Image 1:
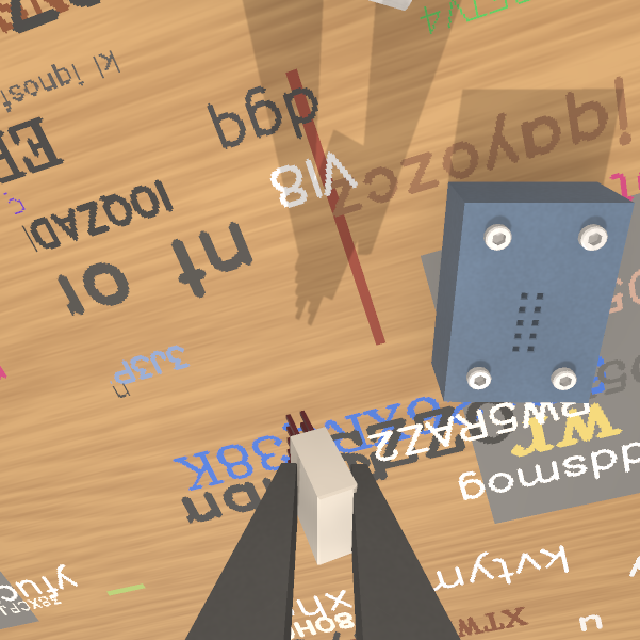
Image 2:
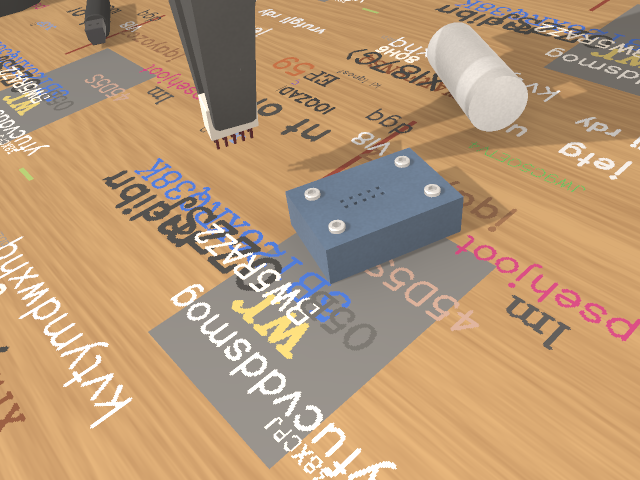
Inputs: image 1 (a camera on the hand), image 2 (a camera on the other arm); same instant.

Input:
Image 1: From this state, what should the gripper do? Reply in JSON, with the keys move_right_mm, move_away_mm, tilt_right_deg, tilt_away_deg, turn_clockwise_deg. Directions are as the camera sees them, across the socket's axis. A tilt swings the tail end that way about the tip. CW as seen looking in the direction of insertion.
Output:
{"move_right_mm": 43.1, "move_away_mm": -11.1, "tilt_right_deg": -21, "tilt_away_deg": -6, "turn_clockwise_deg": 0}
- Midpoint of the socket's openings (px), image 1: [528, 323]
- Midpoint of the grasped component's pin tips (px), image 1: [295, 437]
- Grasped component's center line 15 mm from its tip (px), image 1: [327, 505]
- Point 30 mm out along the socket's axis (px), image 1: [624, 463]
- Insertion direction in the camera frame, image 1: [0.02, -0.36, 0.93]
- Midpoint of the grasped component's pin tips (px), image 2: [233, 139]
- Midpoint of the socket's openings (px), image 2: [362, 196]
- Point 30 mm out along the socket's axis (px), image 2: [355, 88]
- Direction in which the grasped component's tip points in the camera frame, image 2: [-0.05, 0.45, 0.89]
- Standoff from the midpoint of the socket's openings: 3 mm
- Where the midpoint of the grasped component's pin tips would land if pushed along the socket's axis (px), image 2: [236, 149]
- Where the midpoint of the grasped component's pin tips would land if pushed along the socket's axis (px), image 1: [296, 423]
